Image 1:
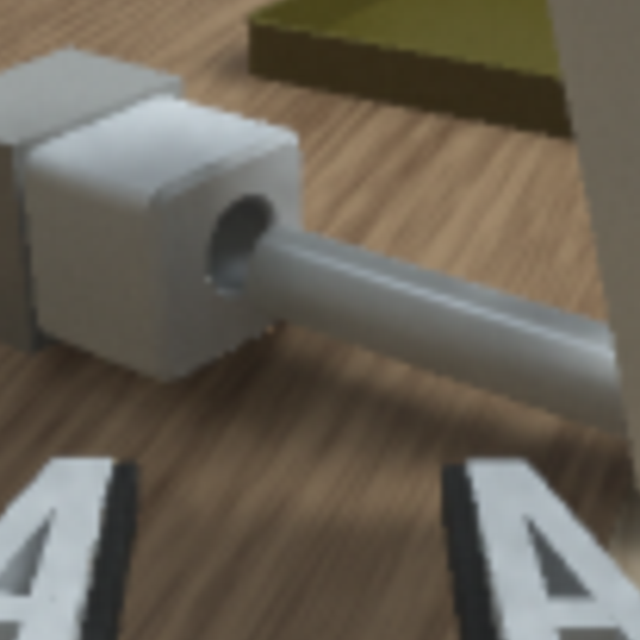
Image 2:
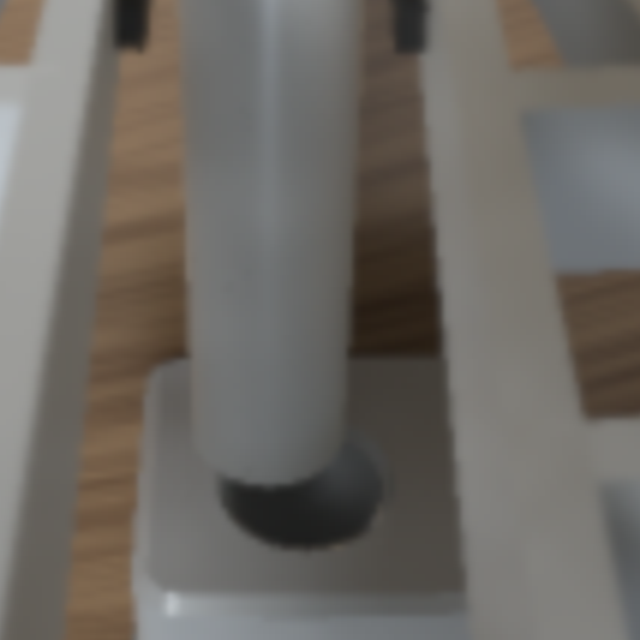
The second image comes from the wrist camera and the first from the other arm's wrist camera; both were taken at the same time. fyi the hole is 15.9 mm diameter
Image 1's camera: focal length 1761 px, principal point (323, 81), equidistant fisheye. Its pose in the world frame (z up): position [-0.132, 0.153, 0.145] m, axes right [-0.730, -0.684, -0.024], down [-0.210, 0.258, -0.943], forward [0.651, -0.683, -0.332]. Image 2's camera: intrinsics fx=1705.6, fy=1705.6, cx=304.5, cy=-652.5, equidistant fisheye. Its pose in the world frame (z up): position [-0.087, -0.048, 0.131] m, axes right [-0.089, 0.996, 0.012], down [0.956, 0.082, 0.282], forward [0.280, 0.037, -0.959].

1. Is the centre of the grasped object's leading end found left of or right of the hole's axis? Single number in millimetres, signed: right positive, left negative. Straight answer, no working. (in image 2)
-3.9
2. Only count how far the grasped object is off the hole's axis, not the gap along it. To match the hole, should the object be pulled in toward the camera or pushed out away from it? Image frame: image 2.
Pulled in
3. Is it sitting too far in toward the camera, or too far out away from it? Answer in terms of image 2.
Too far out away from it
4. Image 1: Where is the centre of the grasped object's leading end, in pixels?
(275, 269)
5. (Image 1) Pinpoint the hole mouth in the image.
(243, 246)
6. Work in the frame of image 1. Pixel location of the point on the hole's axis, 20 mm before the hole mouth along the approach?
(336, 276)
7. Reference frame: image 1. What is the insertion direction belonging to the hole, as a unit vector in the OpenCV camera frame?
[-0.78, -0.19, 0.60]
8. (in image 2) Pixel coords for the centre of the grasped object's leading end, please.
(268, 428)
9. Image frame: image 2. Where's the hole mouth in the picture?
(305, 482)
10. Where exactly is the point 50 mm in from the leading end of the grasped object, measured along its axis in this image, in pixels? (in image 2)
(270, 85)
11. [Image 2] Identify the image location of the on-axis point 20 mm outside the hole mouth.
(309, 368)
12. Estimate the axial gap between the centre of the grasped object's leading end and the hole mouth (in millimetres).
3.6 mm
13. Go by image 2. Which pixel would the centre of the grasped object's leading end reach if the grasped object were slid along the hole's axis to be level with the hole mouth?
(268, 447)
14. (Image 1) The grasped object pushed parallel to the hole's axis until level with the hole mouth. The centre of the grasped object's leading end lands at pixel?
(259, 264)
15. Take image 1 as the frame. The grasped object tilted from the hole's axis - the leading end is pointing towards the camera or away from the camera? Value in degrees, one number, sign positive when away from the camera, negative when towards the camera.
0
